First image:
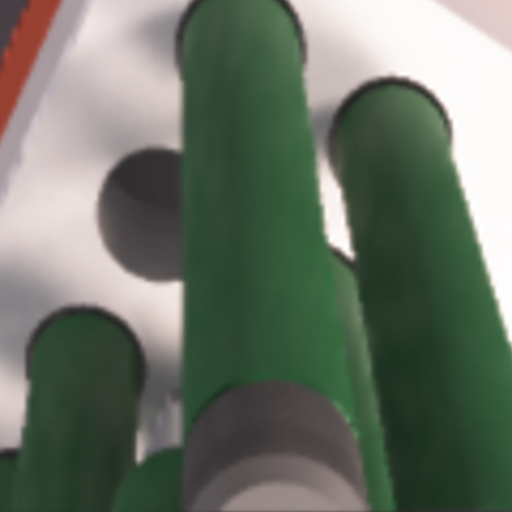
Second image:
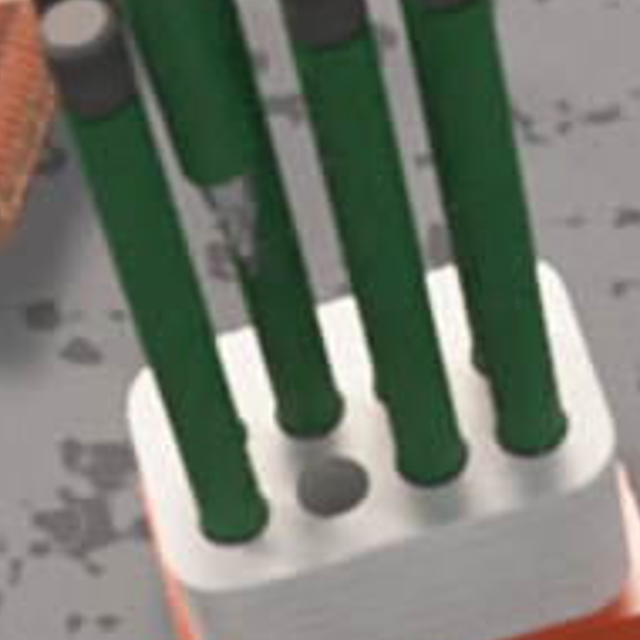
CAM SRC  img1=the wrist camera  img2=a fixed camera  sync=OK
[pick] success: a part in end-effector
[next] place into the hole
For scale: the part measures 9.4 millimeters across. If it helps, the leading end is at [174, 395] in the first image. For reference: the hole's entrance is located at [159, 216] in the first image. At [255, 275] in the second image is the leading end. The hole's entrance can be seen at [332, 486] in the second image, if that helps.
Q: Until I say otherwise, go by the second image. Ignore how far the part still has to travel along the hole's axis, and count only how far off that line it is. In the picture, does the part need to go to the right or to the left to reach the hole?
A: It needs to go to the right.
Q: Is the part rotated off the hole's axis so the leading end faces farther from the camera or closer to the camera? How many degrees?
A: closer, 2°
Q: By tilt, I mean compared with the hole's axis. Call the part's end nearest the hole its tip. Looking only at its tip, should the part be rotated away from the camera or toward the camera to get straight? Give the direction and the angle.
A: Away from the camera, 2°
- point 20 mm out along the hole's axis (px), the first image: [158, 298]
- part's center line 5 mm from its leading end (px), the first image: [177, 422]
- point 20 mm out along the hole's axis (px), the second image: [307, 395]
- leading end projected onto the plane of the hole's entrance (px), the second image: [316, 489]
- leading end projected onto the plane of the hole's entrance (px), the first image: [175, 193]
